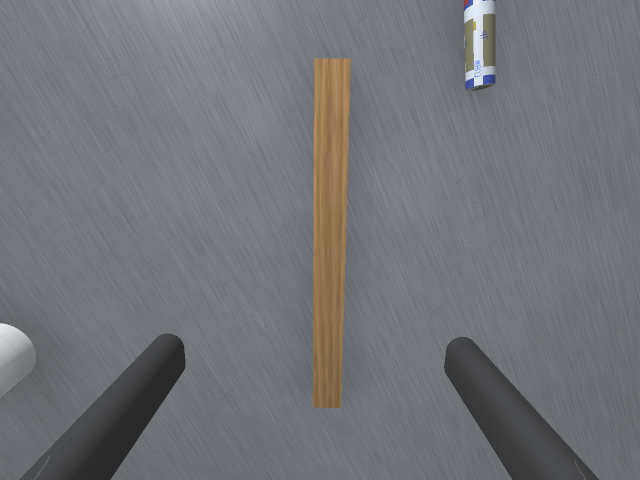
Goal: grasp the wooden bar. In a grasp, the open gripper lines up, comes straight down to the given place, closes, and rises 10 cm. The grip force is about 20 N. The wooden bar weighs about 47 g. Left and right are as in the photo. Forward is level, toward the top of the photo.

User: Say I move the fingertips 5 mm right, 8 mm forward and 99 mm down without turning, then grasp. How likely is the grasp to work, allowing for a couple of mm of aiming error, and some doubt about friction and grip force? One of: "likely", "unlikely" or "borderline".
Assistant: borderline

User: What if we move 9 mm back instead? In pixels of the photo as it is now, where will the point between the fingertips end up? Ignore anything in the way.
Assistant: [315, 381]

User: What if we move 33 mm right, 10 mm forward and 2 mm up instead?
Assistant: [417, 333]

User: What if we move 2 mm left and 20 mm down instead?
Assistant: [310, 327]

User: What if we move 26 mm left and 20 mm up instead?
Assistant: [219, 398]
